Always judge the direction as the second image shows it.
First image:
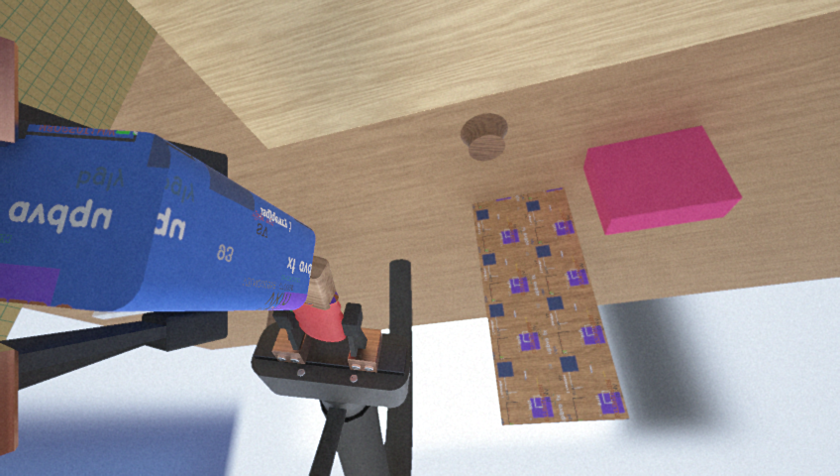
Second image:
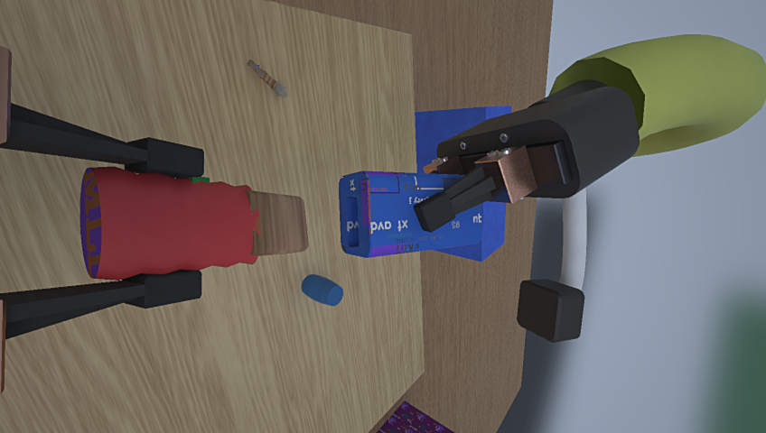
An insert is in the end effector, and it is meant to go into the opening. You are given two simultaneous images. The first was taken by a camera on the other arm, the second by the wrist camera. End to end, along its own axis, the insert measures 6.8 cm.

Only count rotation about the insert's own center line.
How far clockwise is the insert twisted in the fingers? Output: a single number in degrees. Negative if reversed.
-9
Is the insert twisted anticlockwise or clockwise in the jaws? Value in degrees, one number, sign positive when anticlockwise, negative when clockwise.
9
